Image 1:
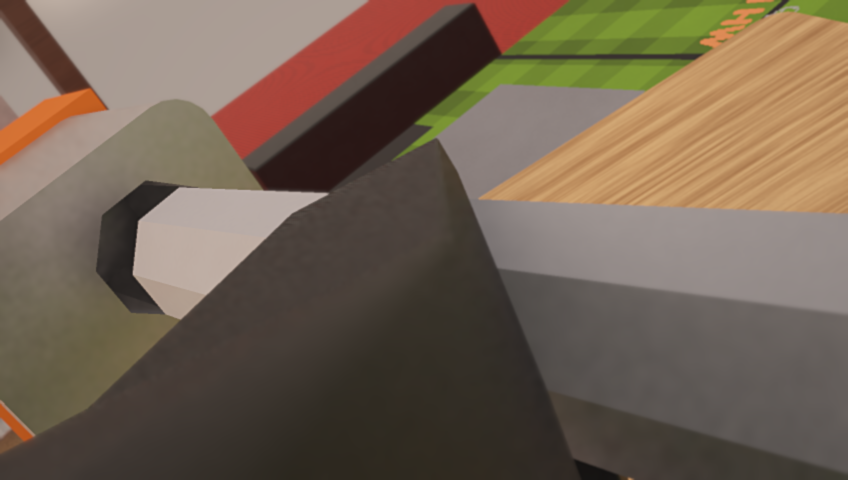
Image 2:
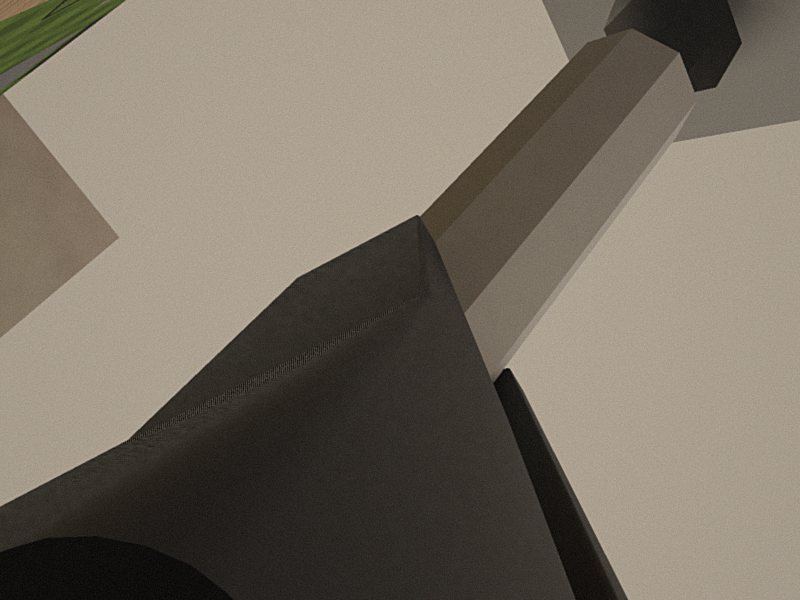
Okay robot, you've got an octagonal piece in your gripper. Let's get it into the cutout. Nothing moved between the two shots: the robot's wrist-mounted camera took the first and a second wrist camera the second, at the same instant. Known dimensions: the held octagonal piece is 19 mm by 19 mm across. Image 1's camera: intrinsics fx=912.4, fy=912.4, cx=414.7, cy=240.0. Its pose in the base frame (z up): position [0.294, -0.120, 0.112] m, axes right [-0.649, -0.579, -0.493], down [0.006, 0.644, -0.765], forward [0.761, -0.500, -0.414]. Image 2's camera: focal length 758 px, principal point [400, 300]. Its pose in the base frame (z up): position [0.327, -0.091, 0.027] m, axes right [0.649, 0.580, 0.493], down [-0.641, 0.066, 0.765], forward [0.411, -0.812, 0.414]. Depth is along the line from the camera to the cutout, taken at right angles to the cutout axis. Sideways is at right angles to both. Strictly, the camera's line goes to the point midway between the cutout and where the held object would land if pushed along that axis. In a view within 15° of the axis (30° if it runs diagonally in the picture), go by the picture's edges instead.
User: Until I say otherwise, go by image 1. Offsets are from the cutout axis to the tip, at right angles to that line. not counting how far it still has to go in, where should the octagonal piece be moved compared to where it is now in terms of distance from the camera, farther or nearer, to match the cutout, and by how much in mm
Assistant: farther, 1 mm
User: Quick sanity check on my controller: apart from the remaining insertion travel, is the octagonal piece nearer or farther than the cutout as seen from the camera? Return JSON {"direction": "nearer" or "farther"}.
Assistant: {"direction": "nearer"}
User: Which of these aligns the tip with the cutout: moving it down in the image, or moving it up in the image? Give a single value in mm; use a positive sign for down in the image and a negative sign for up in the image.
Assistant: 0
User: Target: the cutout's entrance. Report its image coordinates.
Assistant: [165, 248]
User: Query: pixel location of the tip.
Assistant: [197, 252]
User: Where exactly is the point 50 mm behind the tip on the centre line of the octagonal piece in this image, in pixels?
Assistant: [378, 286]
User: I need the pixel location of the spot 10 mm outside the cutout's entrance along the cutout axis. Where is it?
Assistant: [187, 253]
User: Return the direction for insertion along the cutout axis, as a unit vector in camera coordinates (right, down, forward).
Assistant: [-0.58, -0.06, 0.81]
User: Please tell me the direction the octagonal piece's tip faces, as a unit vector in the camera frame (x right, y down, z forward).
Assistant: [-0.58, -0.06, 0.81]
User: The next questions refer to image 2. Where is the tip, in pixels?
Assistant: [631, 90]
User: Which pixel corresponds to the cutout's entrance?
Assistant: [669, 35]
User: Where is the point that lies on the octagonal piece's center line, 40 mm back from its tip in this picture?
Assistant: [501, 245]
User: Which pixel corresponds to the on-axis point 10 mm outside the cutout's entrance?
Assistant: [644, 65]
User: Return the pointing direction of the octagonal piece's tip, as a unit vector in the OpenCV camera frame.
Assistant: [0.58, -0.65, 0.50]
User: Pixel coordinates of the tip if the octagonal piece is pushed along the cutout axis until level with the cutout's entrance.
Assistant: [673, 41]
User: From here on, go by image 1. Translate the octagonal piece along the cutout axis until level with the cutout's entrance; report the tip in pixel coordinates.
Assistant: [159, 245]
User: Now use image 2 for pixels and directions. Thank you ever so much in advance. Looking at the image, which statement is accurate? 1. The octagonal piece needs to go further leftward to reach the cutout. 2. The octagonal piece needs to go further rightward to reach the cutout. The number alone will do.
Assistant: 1
